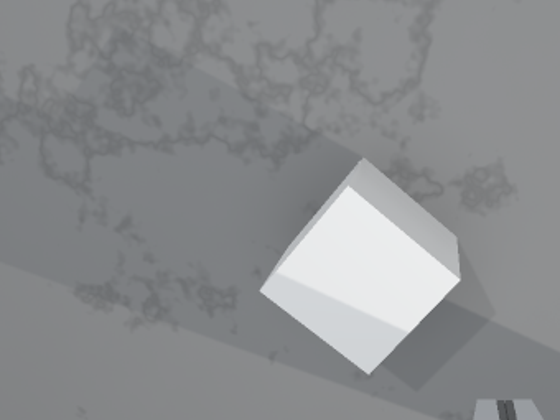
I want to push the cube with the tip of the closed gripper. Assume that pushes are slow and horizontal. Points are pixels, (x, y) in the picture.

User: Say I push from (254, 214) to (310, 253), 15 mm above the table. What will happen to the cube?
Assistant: It slides, and turns counterclockwise by about 15° (seen from above).
